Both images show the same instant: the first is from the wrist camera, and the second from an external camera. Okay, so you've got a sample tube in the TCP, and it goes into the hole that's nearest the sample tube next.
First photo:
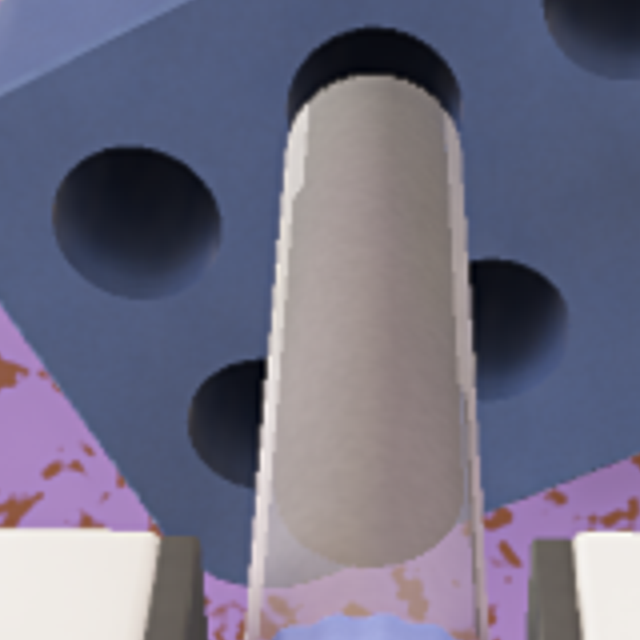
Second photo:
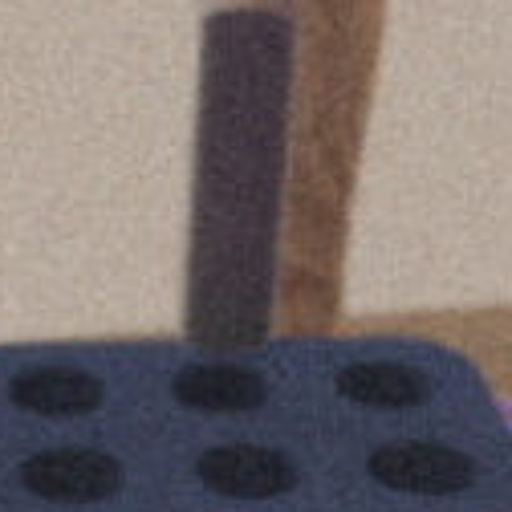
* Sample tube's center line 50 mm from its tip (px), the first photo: [368, 568]
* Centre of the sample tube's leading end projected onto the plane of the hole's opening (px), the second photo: [222, 387]
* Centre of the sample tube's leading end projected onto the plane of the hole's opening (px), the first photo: [375, 112]
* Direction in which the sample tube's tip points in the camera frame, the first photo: [0.00, -0.68, 0.73]
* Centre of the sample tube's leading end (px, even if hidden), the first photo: [373, 153]

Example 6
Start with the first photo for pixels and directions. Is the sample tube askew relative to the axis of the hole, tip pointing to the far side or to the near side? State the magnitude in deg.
Near side, 0.3°
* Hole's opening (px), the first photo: [375, 113]
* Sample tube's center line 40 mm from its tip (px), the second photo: [246, 47]
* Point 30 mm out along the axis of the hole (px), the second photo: [236, 175]
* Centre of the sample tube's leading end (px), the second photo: [225, 340]
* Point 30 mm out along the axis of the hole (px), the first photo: [369, 314]
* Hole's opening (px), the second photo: [222, 387]
